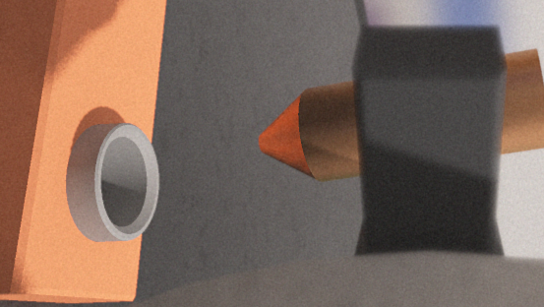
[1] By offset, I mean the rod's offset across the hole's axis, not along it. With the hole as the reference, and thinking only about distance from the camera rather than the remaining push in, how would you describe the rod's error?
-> Closer to the camera than the target

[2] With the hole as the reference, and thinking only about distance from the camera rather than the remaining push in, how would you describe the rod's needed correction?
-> Further from the camera

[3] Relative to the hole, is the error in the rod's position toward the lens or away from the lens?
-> Toward the lens

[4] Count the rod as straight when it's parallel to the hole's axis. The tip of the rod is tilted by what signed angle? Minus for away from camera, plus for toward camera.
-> -4.5°

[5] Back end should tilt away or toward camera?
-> away

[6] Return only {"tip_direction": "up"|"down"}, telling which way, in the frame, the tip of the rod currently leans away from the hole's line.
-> {"tip_direction": "down"}

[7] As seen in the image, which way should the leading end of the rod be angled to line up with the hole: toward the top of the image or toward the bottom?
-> top

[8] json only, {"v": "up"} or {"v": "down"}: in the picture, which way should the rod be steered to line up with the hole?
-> {"v": "down"}

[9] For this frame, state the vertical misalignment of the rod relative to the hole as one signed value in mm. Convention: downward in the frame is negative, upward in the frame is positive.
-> +5.9 mm

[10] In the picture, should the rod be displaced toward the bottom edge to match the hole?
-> Yes
